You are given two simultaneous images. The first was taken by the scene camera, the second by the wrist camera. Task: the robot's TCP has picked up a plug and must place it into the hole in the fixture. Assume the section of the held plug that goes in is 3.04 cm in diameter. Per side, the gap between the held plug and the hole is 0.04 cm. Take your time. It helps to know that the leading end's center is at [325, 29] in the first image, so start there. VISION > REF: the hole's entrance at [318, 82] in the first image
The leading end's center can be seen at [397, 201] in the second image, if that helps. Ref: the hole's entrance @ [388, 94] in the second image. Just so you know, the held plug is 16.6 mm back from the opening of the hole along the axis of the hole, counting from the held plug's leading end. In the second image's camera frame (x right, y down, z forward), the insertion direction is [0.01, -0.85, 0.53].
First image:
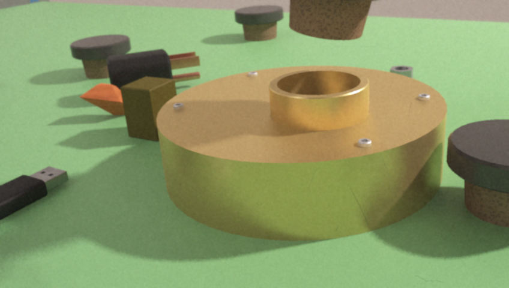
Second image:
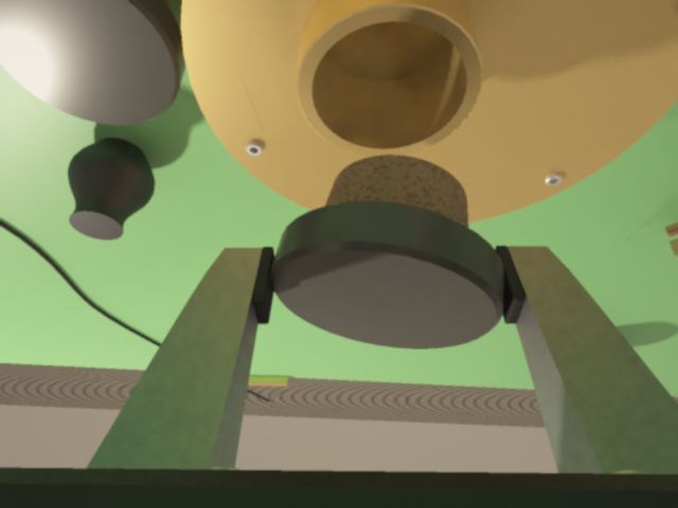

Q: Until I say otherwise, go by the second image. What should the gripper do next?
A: Swing the plug's back end 10° right, pivoting on its leading end. Shift the plug 0.5 mm left and 14.2 mm toward the camera. Then push it straight in.

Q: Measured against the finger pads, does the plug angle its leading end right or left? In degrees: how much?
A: 10° right

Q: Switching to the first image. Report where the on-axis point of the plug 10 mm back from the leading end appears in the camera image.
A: [329, 3]

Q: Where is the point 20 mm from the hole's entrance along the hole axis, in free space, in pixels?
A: [316, 28]

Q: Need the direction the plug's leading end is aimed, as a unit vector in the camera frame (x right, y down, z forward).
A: [-0.10, 0.89, 0.44]

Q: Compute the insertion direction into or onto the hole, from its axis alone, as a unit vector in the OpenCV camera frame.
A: [0.07, 0.92, 0.39]

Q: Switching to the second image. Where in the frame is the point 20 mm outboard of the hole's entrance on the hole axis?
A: [393, 167]

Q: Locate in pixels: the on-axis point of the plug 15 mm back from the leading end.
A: [388, 262]

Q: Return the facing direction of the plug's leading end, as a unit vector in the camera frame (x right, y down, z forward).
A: [0.19, -0.85, 0.49]

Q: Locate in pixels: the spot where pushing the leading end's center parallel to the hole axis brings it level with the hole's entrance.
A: [394, 144]

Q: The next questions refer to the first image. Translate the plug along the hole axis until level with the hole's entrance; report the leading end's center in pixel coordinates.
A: [326, 71]

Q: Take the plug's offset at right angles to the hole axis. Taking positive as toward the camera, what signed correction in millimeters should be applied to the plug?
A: +13.9 mm

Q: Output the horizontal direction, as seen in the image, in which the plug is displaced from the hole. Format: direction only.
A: right
